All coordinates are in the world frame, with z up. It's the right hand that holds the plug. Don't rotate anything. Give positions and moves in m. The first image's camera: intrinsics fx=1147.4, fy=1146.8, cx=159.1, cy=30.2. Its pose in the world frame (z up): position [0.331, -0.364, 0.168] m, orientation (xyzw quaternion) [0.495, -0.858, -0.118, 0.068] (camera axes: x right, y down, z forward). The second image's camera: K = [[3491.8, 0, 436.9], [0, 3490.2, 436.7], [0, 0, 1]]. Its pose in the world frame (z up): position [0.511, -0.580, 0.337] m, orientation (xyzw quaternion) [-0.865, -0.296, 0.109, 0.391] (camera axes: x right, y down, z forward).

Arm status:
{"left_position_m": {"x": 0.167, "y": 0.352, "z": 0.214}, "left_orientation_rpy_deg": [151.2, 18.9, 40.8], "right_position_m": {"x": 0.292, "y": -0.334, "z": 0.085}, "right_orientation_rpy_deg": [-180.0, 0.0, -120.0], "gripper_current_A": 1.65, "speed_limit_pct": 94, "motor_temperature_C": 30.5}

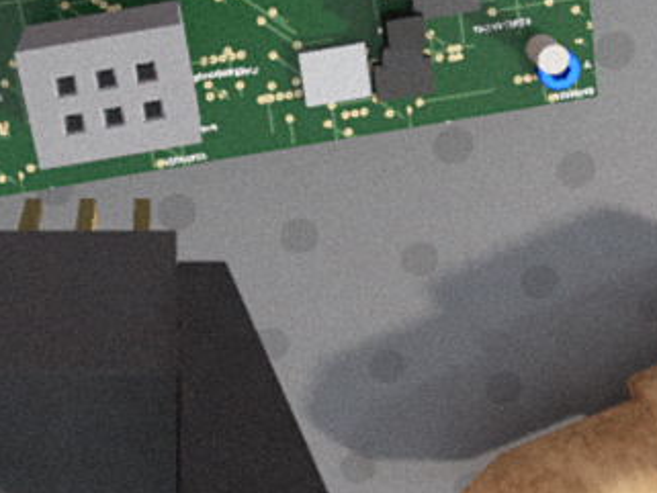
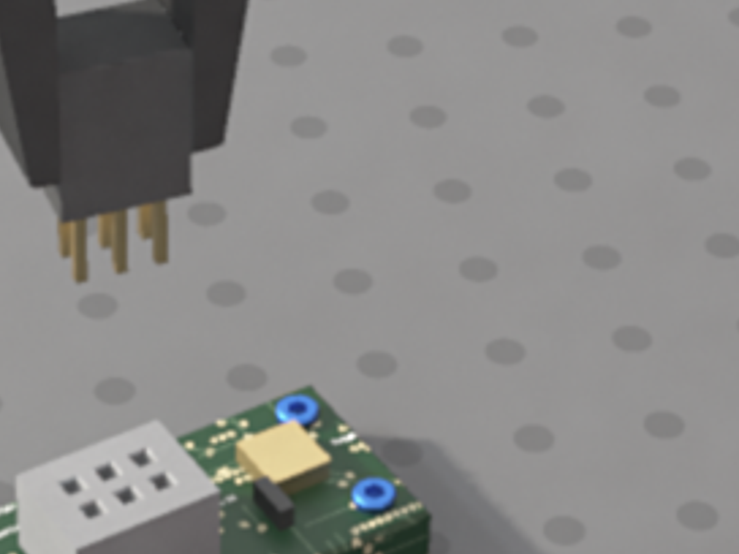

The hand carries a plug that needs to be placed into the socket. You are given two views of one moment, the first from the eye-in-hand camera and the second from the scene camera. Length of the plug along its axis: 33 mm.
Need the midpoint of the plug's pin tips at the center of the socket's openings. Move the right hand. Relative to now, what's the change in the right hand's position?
{"x": 0.000, "y": -0.001, "z": -0.037}

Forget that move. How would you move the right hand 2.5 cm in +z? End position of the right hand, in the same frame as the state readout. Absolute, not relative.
{"x": 0.292, "y": -0.334, "z": 0.110}
